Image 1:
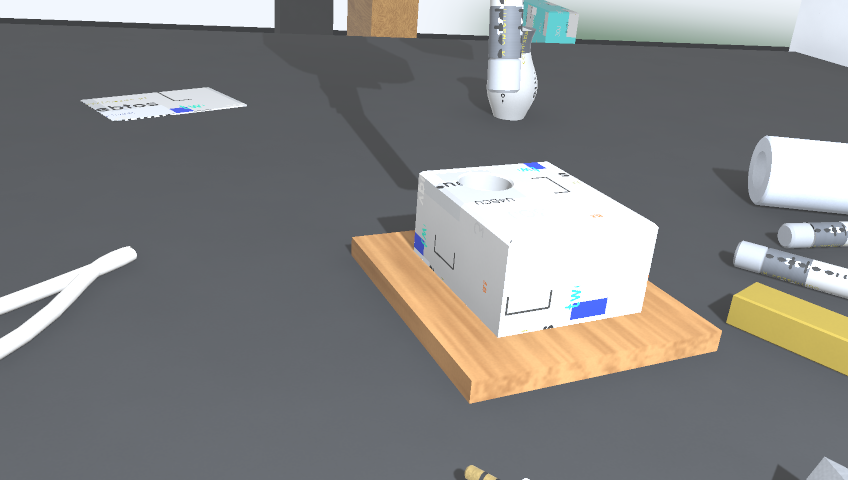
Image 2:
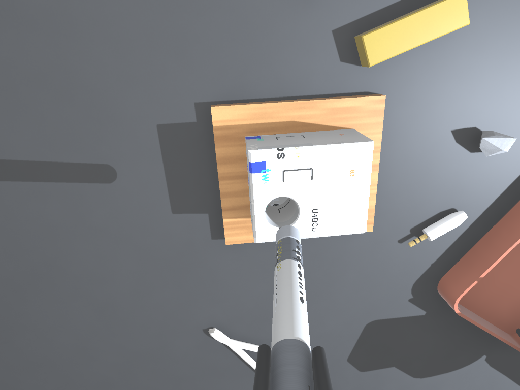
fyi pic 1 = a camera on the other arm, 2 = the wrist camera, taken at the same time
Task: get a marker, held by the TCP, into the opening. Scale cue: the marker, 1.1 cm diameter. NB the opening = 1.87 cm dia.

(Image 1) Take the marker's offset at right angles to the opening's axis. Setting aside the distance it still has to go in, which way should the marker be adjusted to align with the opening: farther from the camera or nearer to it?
Nearer
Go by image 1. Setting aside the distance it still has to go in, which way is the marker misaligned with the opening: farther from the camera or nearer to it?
Farther
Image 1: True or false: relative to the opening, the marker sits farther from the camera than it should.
True
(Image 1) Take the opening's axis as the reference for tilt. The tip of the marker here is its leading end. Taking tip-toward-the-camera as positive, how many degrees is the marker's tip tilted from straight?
7.8 degrees
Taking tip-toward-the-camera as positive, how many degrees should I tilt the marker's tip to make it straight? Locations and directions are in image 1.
-7.8 degrees
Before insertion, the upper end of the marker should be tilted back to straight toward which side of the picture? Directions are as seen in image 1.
Right
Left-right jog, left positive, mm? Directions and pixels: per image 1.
2.8 mm
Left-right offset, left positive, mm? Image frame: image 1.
-2.8 mm
